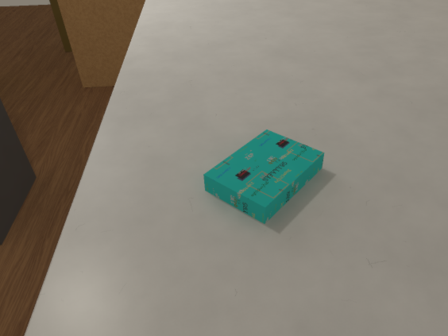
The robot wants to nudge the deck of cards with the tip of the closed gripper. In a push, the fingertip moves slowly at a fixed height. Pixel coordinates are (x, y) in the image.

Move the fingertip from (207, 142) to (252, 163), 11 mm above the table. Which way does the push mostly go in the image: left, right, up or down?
right

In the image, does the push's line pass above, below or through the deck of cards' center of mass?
Through it

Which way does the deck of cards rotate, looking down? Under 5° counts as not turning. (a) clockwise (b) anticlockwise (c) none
c
